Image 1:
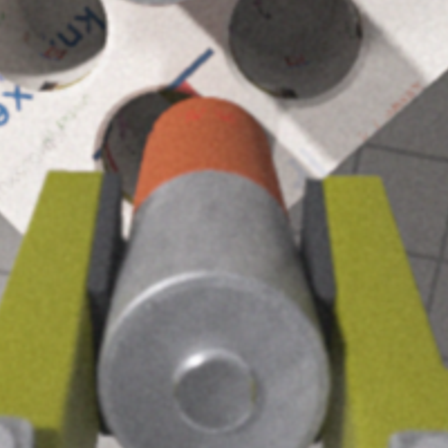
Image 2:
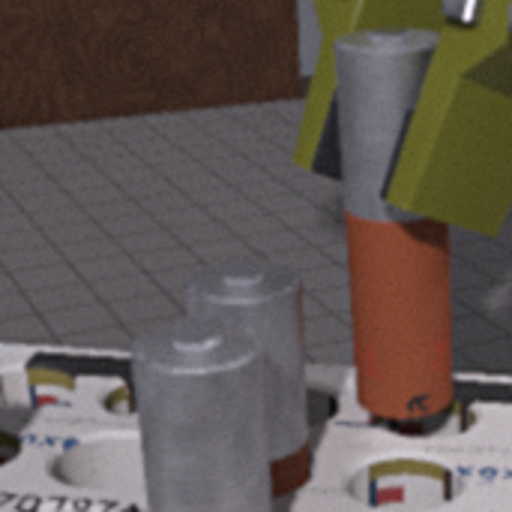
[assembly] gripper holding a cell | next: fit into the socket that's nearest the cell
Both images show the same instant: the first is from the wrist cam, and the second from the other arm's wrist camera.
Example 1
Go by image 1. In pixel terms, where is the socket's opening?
(165, 155)
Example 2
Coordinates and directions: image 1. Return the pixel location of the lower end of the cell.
(207, 157)
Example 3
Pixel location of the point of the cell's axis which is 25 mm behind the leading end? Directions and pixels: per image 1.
(209, 215)
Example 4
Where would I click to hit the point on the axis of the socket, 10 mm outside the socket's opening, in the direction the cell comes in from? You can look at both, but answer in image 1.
(161, 178)
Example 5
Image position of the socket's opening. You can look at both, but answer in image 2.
(425, 412)
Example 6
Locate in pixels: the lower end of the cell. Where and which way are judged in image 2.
(404, 397)
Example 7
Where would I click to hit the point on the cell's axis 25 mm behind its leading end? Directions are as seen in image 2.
(399, 271)
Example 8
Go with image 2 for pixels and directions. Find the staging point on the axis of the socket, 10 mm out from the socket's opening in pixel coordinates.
(425, 362)
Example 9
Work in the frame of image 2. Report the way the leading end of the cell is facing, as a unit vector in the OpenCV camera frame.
[0.02, 0.87, 0.50]
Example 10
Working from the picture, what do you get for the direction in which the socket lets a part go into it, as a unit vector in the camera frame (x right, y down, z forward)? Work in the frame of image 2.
[-0.02, 0.87, 0.49]
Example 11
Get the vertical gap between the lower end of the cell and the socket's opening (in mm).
0.7
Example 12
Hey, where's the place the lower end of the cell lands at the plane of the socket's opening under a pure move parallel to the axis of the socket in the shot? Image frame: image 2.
(404, 400)
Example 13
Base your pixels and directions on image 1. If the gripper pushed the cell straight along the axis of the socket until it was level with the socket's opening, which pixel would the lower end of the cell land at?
(207, 156)
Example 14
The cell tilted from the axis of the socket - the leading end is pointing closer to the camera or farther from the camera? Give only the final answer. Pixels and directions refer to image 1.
Farther
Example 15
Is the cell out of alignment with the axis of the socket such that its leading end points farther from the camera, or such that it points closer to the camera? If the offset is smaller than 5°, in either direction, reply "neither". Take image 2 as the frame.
neither
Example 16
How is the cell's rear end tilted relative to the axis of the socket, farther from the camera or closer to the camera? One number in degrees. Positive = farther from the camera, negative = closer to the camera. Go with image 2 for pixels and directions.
-0.6
